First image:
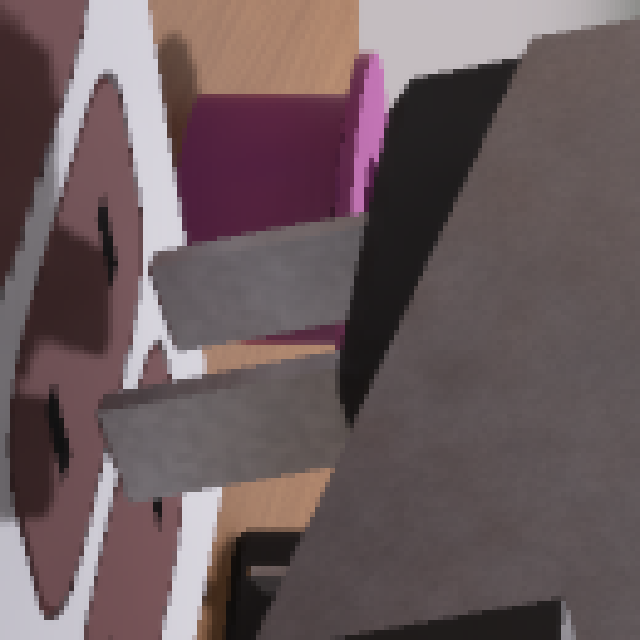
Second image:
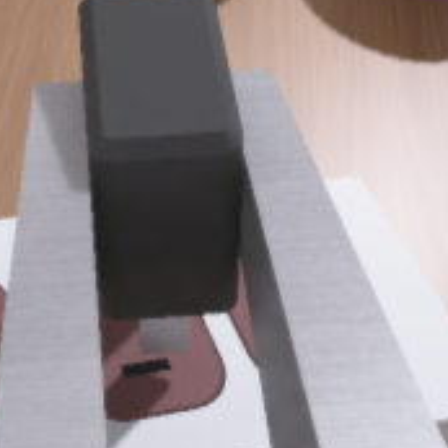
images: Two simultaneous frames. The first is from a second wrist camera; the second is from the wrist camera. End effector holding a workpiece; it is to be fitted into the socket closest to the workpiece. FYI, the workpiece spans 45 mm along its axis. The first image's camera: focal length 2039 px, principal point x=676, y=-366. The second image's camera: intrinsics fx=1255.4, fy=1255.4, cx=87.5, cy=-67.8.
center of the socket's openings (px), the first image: x=84, y=332
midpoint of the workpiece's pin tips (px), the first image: x=137, y=372
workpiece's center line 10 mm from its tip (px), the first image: x=305, y=341
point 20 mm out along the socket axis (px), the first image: x=438, y=334
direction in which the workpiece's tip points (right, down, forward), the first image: [-0.98, 0.20, 0.04]
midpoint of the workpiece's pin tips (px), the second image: x=160, y=310
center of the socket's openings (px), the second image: x=129, y=327
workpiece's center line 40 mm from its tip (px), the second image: x=155, y=86
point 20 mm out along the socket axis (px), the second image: x=161, y=225
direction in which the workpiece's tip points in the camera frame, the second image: [0.05, 0.82, 0.57]
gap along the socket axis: 2.5 mm
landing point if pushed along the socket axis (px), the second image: x=156, y=321
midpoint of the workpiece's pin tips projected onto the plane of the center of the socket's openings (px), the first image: x=94, y=372

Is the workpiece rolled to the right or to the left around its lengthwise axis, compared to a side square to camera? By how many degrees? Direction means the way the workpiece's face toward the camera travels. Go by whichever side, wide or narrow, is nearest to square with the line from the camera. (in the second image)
right, 4.4°

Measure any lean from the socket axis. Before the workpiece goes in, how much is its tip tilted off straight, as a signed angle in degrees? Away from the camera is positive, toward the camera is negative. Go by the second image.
+4.6°

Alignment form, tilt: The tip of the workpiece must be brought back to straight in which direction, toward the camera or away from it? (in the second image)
The tip must be brought back 4.6° toward the camera.

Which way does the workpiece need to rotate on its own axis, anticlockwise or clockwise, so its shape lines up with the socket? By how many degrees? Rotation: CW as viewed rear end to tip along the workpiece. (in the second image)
anticlockwise, 15.7°

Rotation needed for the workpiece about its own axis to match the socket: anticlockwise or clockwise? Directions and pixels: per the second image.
anticlockwise

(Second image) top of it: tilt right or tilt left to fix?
right

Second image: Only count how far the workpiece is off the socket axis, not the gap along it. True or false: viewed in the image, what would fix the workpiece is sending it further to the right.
False

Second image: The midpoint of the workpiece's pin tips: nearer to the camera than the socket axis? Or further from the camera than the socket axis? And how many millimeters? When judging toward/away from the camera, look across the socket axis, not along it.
further, 2.5 mm

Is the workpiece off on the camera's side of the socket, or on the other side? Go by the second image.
the other side
